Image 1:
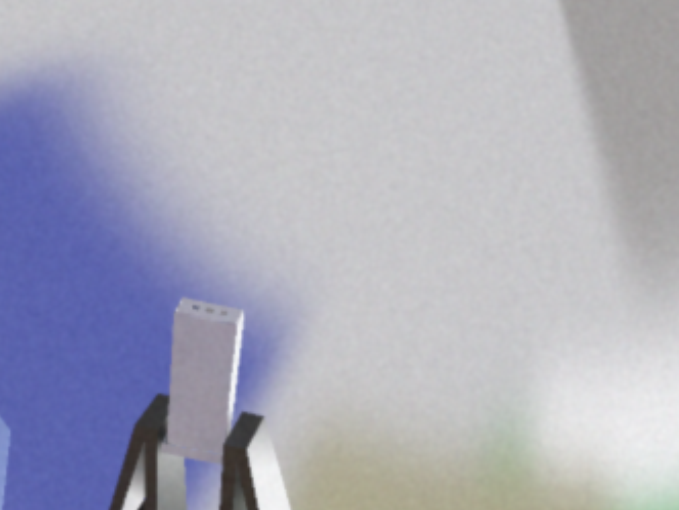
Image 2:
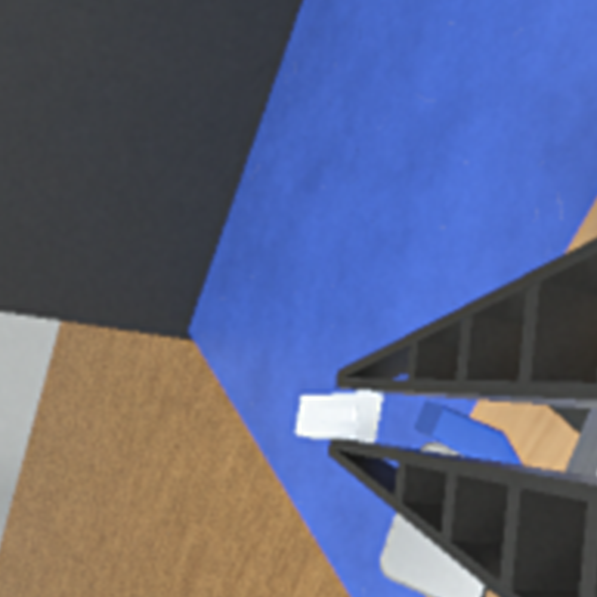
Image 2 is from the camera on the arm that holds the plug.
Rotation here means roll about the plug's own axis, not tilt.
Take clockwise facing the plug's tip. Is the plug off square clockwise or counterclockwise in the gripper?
Counterclockwise
